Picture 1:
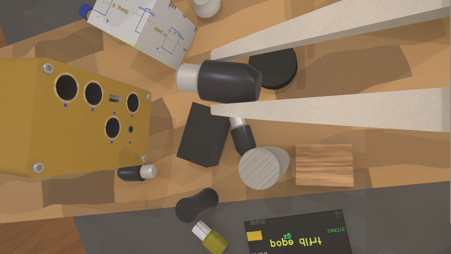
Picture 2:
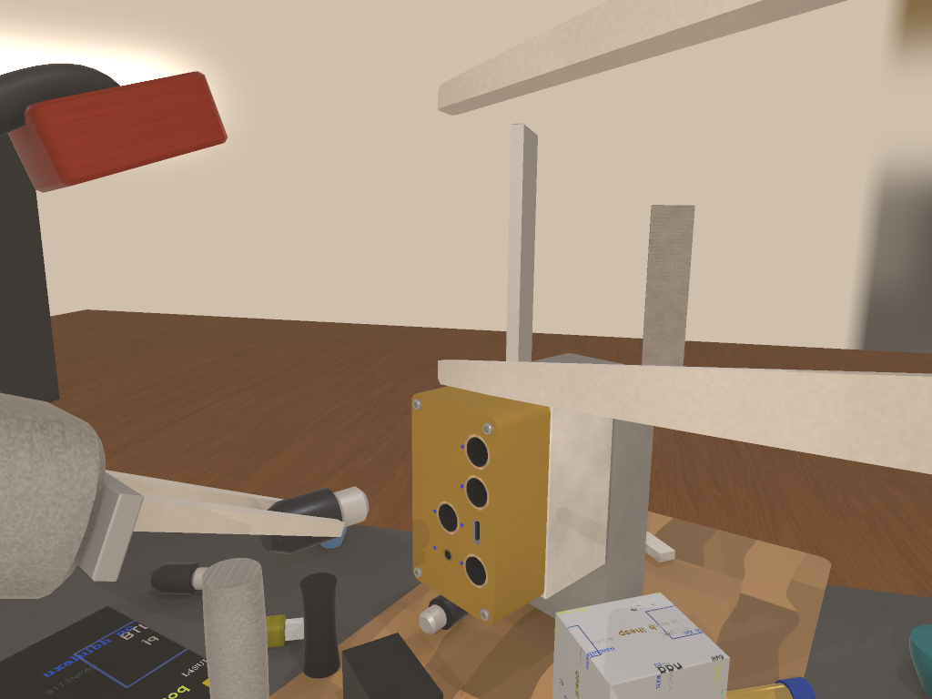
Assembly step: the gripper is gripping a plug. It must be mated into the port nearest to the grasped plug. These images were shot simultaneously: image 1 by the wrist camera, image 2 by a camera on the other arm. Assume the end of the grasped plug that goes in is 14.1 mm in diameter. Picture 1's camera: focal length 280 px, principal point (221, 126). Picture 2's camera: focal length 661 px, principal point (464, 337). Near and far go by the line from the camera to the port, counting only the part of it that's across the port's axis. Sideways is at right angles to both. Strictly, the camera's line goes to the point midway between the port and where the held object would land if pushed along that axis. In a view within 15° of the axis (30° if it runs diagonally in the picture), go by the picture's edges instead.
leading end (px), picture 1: (179, 77)
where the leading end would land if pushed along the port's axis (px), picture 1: (70, 76)
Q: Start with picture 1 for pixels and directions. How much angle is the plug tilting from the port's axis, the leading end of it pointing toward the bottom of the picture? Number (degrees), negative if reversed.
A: -6
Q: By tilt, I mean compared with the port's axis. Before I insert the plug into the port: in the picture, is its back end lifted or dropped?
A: Dropped
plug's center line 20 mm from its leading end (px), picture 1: (217, 81)
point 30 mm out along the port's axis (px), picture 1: (110, 88)
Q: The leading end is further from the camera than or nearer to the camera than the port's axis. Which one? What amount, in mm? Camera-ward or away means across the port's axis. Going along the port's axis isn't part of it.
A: 3 mm further
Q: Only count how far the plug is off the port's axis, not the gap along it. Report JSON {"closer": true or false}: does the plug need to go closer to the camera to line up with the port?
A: {"closer": true}
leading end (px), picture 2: (362, 502)
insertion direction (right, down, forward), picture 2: [0.73, -0.13, 0.67]
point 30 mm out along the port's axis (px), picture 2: (429, 468)
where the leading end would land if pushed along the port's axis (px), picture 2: (487, 458)
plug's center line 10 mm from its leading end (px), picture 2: (340, 509)
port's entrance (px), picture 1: (66, 87)
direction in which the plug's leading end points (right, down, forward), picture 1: [-0.94, -0.16, 0.29]
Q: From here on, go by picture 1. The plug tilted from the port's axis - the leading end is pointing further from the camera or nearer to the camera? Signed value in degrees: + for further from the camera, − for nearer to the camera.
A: 0
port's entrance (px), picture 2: (477, 452)
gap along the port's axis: 70 mm
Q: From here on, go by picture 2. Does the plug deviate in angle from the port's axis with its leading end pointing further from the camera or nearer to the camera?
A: nearer
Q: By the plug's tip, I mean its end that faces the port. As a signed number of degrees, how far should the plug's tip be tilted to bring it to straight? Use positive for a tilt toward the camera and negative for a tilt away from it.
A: -6°
